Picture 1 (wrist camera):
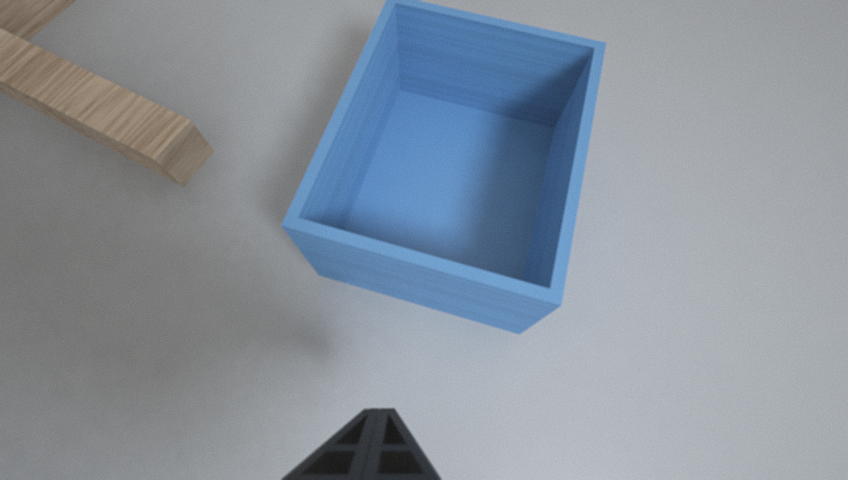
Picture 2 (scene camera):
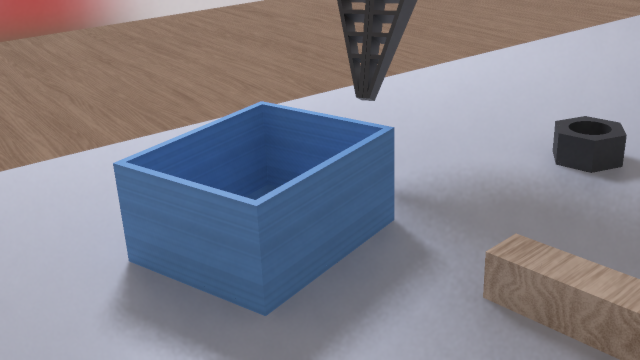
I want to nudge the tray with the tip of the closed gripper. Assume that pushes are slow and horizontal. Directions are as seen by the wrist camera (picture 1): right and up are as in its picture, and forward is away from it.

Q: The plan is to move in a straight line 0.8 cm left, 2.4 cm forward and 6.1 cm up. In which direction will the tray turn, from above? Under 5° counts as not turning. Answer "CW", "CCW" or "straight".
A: CW

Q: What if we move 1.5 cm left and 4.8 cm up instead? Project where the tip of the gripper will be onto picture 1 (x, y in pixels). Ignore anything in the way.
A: (323, 251)
